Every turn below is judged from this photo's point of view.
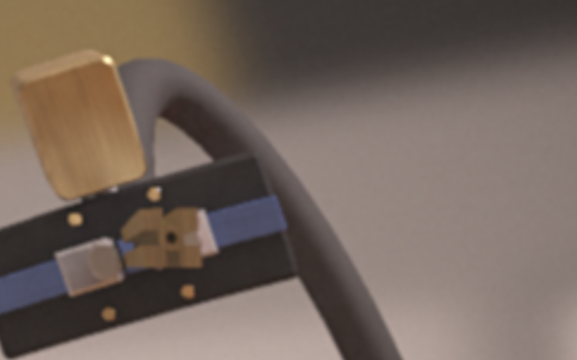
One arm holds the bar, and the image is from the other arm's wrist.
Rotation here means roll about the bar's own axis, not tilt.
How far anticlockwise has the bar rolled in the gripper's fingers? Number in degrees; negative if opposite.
-16
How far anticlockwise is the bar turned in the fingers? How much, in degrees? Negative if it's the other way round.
-16
